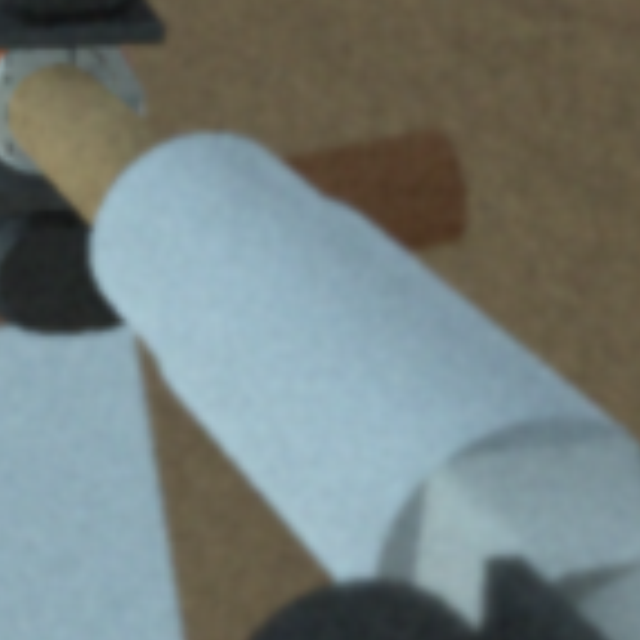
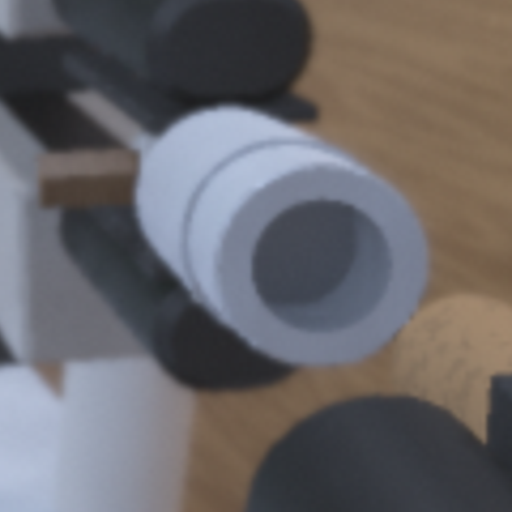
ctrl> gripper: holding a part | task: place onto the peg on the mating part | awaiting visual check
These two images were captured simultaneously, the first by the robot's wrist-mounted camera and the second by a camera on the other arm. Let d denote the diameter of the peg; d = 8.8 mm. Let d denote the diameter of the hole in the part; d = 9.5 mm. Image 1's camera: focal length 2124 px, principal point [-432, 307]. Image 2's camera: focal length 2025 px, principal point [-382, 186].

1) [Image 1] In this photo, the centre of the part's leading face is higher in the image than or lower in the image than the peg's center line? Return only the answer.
higher
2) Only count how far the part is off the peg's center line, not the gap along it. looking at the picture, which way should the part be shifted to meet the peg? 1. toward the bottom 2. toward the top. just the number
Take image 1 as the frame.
1
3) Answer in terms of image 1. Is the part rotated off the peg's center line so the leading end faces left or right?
left
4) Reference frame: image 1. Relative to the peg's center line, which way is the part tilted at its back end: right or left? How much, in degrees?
right, 7°
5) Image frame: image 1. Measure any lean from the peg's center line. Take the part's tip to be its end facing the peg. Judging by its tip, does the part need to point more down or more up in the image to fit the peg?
down
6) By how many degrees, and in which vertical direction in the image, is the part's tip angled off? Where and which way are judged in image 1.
7° up
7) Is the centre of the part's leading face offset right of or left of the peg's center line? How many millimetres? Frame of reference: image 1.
left, 1.3 mm
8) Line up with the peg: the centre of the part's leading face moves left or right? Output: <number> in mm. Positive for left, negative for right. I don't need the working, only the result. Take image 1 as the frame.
-1.3
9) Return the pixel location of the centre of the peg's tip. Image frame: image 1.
[139, 191]
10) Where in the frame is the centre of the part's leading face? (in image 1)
[191, 231]
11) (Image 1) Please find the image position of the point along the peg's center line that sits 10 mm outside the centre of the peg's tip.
[176, 226]
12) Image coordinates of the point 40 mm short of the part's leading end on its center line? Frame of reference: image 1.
[496, 528]
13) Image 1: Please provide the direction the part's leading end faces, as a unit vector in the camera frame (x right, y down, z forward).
[-0.14, -0.42, 0.90]
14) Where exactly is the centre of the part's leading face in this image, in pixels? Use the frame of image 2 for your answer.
[321, 266]
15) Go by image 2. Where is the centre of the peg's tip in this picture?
[449, 353]
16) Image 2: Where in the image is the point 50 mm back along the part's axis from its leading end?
[213, 186]
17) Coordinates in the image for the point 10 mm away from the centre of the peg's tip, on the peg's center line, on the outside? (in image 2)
[388, 309]
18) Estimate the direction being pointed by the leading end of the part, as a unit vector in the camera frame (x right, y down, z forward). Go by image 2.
[-0.14, 0.11, -0.98]
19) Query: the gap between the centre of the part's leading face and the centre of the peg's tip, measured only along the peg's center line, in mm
17.6 mm
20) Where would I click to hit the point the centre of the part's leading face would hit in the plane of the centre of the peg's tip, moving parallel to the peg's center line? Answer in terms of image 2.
[418, 338]
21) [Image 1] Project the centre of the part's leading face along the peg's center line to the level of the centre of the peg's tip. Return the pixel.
[124, 168]
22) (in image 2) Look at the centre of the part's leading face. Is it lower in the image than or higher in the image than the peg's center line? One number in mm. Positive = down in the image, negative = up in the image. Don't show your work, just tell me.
-1.0
